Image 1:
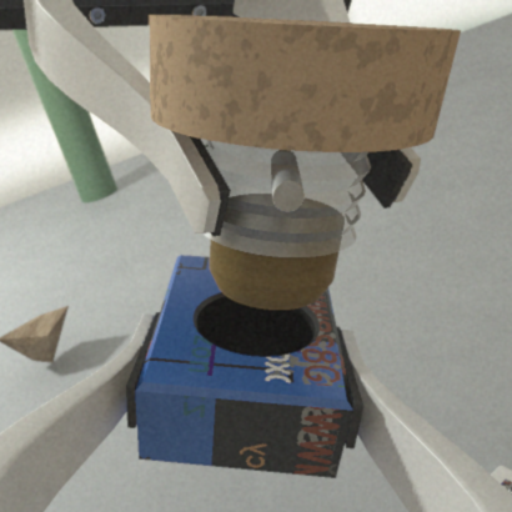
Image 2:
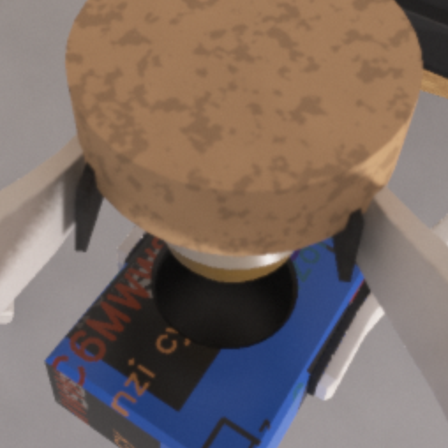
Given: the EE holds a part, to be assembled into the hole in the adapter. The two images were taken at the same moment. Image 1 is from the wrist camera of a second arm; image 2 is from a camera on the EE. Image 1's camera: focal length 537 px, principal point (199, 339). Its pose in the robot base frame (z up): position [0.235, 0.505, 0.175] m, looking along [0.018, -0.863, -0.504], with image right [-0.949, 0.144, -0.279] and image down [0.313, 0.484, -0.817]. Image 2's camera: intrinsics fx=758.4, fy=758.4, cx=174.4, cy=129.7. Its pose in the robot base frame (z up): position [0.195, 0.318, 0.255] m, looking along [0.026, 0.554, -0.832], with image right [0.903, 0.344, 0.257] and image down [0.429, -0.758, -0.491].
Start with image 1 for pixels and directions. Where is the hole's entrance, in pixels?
(255, 319)

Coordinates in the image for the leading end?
(269, 284)

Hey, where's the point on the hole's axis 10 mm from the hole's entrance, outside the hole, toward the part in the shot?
(259, 284)

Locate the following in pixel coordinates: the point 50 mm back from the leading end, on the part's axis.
(298, 38)

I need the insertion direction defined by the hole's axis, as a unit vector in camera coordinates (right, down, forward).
[-0.03, 0.82, 0.57]

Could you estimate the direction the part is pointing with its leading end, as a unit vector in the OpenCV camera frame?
[-0.04, 0.85, 0.52]

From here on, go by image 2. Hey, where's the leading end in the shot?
(230, 229)

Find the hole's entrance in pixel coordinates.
(224, 280)

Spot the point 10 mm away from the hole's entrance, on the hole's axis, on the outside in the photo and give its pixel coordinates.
(227, 255)

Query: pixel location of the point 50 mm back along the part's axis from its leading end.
(240, 58)

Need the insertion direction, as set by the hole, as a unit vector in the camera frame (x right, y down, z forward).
[-0.01, 0.67, 0.75]

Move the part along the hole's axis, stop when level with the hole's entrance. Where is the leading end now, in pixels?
(226, 261)

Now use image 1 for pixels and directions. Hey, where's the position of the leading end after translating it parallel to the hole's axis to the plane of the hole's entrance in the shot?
(264, 329)

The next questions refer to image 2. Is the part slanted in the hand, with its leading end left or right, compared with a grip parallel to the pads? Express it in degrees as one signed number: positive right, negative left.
3

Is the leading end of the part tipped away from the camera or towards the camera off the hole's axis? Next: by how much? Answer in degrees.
Away, 2°

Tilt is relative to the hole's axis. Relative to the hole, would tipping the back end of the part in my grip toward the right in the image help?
Yes

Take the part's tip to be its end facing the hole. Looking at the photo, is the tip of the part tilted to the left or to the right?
To the right.

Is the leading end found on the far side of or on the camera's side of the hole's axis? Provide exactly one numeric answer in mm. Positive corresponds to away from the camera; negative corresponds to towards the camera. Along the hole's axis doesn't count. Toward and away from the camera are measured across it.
4.7

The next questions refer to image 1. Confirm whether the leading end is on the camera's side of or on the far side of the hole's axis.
Camera's side

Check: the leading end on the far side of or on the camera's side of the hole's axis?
Camera's side
